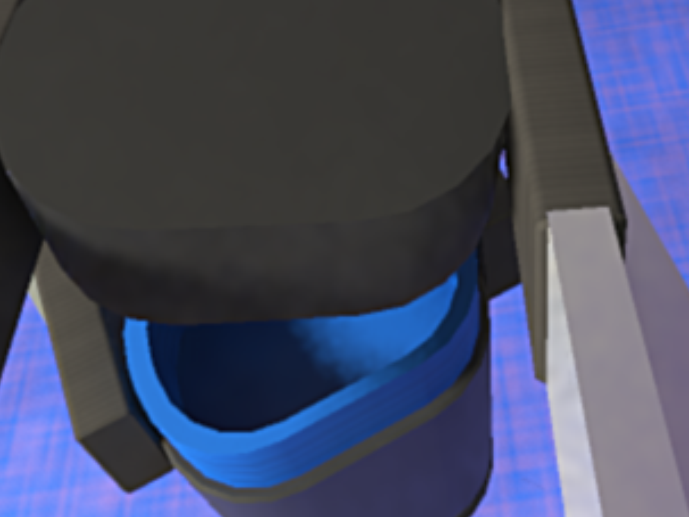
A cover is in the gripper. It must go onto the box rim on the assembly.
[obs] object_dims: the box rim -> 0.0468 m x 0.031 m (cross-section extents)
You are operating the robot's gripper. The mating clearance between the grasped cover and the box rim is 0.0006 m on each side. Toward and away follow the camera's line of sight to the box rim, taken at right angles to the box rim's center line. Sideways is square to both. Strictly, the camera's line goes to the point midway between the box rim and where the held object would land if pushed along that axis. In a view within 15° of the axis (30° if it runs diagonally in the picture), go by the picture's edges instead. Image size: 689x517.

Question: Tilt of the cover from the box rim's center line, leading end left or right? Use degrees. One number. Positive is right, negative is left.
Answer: -5
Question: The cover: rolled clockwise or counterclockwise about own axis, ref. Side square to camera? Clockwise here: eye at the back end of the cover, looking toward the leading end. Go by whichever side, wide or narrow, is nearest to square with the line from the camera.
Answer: Clockwise
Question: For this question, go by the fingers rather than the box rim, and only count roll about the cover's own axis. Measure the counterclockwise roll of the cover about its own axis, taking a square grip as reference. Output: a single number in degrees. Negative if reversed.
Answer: 0
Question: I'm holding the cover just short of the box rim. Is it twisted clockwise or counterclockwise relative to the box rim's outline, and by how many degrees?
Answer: Clockwise, 23 degrees.
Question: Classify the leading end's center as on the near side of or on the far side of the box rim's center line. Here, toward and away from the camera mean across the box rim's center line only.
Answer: Far side
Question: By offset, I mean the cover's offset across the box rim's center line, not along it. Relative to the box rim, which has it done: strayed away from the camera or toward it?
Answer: away
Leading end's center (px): (274, 168)
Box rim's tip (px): (303, 291)
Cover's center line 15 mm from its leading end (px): (264, 102)
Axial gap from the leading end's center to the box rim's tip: 2.48 cm
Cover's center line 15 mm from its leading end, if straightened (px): (251, 103)
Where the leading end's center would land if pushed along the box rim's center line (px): (303, 252)
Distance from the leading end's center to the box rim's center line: 0.52 cm
